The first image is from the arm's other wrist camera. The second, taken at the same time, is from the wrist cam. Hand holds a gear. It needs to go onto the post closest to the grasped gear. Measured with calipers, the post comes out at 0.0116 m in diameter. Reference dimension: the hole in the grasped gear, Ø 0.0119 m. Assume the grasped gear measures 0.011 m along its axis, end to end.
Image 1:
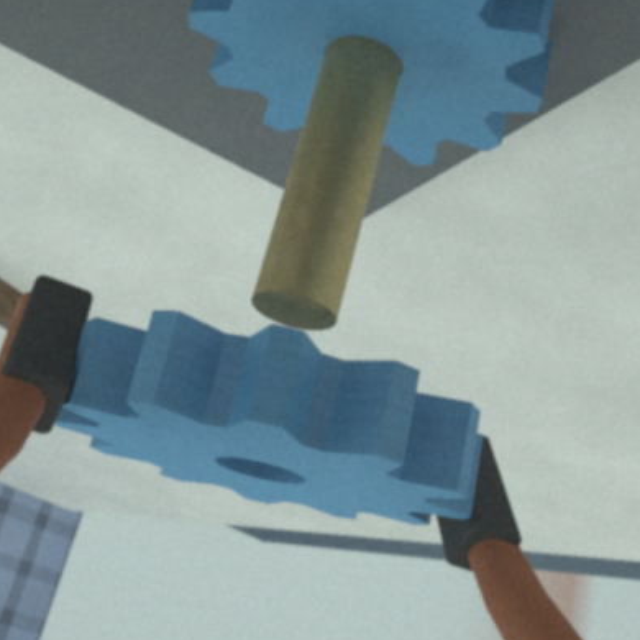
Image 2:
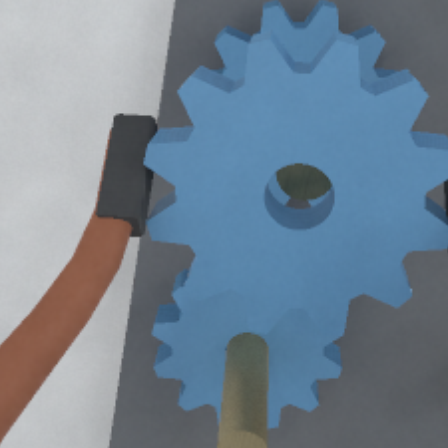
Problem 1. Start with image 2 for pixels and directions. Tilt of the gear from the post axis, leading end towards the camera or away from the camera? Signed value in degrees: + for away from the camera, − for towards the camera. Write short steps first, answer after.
Leading end at (299, 178)
10 mm back along its center line: (299, 196)
If it were straight, that would be at (301, 198)
The difference has a component of 2.5 px towards the camera
At about 5.5 px/mm, that's 2.5 / 5.5 = 0.5 mm
Its rear end leans asin(0.5 / 10) = 3° that way, so its leading end points away from the camera
Answer: 3
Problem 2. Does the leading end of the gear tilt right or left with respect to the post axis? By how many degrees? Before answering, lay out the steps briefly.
Leading end at (299, 178)
10 mm back along its center line: (299, 196)
If it were straight, that would be at (301, 198)
The difference has a component of 2.4 px left
At about 5.93 px/mm, that's 2.4 / 5.93 = 0.4 mm
Its rear end leans asin(0.4 / 10) = 2° that way, so its leading end points right
Answer: 2° right
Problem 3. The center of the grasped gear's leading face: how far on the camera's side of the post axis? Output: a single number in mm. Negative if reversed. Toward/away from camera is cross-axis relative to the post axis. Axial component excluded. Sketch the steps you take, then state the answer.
Image 2: leading end at (299, 178), post at (305, 172)
Image 1: leading end at (279, 391), post at (293, 311)
Let g be the gap along the axis, d the offset away from image 2's camera, and s the offset to the right in image 2
s ≈ -1.2 mm
In image 2 it looks 0.8 mm out along the axis: 0.34 g + 0.94 d + 0.01 s = 0.8
In image 1 it looks 10.6 mm out along the axis: 0.93 g - 0.38 d - 0.04 s = 10.6
Solving: g = 10.2 mm, d = -2.8 mm
Answer: 2.8
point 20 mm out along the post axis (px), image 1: (253, 456)
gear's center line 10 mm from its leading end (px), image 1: (261, 466)
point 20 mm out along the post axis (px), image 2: (310, 212)
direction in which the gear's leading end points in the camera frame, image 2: [0.06, -0.33, 0.94]
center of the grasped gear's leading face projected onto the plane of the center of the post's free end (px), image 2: (298, 159)
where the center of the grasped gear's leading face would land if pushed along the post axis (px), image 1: (298, 321)
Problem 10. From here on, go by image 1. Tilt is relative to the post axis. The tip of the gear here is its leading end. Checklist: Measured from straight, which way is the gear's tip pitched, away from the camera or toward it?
The tip is pitched 3° toward the camera.
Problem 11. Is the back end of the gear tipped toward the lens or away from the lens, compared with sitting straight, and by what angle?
Away from the lens, 3°
